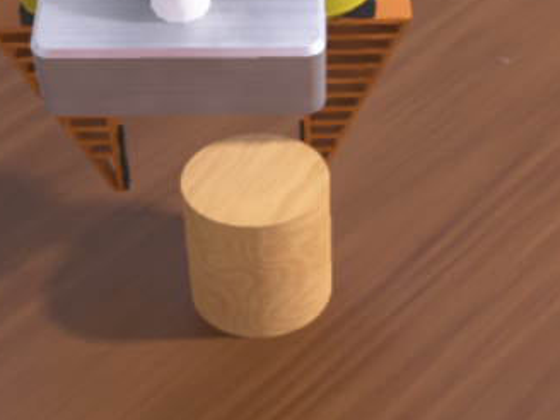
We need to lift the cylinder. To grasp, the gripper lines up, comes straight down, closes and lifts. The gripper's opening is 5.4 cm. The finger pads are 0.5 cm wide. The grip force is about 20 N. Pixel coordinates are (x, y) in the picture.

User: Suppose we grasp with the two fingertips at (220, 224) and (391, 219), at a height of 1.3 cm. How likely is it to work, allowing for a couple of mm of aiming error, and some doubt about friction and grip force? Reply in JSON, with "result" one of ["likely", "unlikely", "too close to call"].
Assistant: {"result": "unlikely"}
